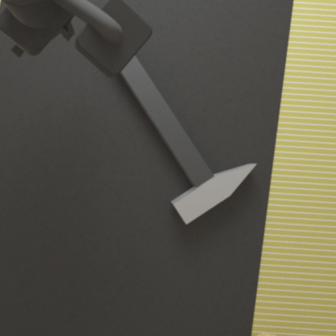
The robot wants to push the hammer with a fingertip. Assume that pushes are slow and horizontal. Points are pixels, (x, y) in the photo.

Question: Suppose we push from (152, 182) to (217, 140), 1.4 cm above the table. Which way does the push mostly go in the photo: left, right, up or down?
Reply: right

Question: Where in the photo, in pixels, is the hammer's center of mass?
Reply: (202, 183)

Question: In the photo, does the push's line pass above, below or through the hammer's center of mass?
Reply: Above it

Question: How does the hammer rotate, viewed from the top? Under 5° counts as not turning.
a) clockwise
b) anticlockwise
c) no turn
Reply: a
